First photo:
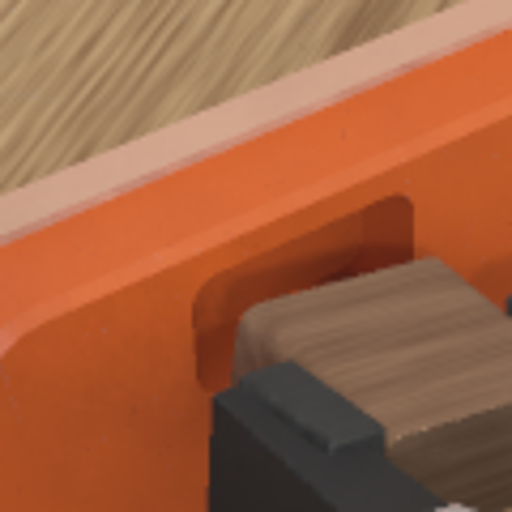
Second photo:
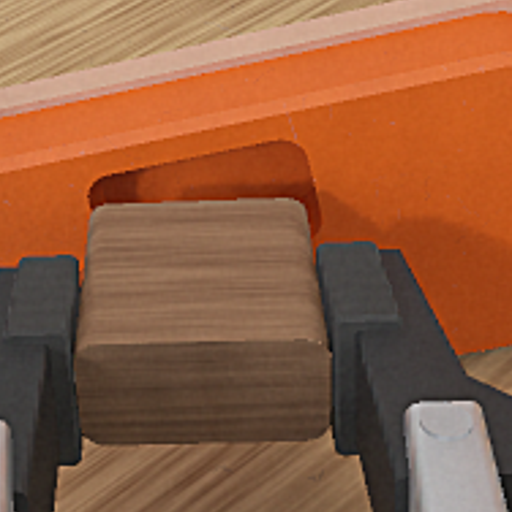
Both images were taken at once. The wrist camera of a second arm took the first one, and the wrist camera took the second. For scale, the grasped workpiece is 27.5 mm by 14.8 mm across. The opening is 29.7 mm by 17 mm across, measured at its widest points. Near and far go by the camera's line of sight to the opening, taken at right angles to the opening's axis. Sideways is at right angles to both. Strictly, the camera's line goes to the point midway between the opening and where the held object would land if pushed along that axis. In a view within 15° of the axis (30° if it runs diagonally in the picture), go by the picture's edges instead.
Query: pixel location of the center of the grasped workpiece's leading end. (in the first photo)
(336, 336)
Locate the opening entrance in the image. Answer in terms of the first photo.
(306, 294)
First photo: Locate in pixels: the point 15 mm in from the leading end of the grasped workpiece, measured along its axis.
(419, 411)
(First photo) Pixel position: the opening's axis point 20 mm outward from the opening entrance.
(414, 390)
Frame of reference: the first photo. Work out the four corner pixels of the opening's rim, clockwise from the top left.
(189, 285), (413, 184), (414, 302), (199, 403)
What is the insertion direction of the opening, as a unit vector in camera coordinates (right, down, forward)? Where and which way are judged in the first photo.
[-0.51, -0.48, 0.71]
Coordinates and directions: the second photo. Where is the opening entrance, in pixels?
(205, 209)
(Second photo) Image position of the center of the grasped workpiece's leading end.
(198, 248)
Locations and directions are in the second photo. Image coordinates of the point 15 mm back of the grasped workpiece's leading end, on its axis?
(201, 328)
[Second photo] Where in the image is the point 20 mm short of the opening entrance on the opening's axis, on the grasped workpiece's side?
(209, 309)
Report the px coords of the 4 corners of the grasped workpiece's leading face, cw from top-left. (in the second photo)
(87, 204), (306, 197), (307, 290), (96, 297)
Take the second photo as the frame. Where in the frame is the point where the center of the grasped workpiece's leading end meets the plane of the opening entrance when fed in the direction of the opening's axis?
(197, 214)
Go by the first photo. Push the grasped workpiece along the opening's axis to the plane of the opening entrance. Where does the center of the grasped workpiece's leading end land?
(298, 301)
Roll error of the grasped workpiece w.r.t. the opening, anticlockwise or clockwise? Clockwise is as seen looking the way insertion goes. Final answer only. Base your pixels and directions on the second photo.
clockwise
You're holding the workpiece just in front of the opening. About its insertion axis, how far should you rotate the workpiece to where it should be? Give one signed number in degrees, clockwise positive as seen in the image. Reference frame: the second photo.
-11.1°
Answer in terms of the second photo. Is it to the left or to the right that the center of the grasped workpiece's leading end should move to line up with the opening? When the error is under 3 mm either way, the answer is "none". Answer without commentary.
none
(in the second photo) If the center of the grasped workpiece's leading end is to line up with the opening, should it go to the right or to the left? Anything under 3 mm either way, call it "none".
none
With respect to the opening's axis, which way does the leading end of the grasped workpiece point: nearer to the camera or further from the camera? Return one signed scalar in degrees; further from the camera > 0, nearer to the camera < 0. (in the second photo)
-0.1
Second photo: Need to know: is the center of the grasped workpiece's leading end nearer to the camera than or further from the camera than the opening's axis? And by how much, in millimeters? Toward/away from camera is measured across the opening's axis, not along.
1 mm further
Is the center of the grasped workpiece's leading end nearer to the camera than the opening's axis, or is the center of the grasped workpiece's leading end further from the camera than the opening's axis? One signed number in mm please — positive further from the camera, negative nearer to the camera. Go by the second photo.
1
